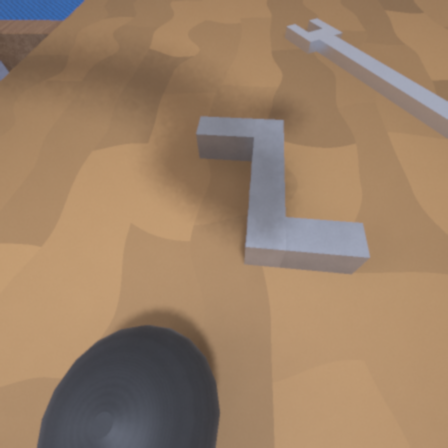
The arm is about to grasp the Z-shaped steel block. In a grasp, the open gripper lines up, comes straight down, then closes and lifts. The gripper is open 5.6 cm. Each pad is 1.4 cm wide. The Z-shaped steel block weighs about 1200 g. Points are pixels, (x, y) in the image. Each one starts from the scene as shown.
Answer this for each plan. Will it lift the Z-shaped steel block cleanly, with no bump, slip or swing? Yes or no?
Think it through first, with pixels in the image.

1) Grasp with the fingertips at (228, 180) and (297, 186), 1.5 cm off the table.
Way in: clear.
The fingers overlap it by 1.3 cm from their tips.
Width at the pads: 2.5 cm
Once gripped, the pads press on it head-on.
Weight: about 1200 g
Center of mass: (265, 184), 0.0 cm horizontally from the middle of where it's gripped
The pads can hold that.
Answer: Yes

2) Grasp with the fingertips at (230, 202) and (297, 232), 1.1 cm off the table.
Way in: a finger hits the Z-shaped steel block at (300, 226).
Answer: No

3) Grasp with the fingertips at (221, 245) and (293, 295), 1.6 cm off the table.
Way in: clear.
The fingers overlap it by 1.2 cm from their tips.
They only catch its edge, so the first finger pushes it aside.
Answer: No

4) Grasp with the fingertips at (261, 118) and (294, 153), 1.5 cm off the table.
Way in: clear.
The fingers overlap it by 1.3 cm from their tips.
They meet a corner or a slope.
That's too steep for friction to hold.
Answer: No

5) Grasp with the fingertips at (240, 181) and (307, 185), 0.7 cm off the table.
Way in: clear.
The fingers overlap it by 2.0 cm from their tips.
Width at the pads: 2.4 cm
Once gripped, the pads press on it head-on.
Weight: about 1200 g
Center of mass: (265, 184), 0.7 cm horizontally from the middle of where it's gripped
The pads can hold that.
Answer: Yes

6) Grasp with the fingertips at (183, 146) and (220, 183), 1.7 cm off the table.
Way in: clear.
Between the pads: nothing. They close 0.5 cm to the side of it.
Answer: No
